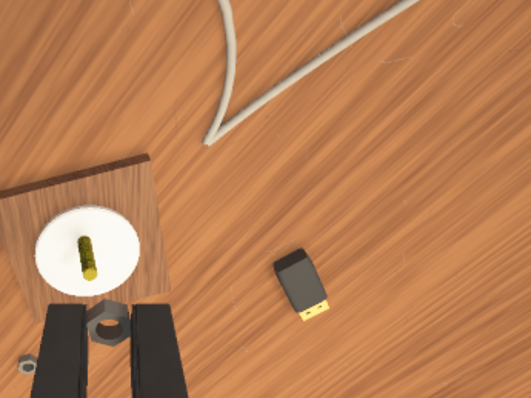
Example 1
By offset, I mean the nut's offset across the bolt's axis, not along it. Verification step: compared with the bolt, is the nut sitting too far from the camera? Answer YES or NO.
NO
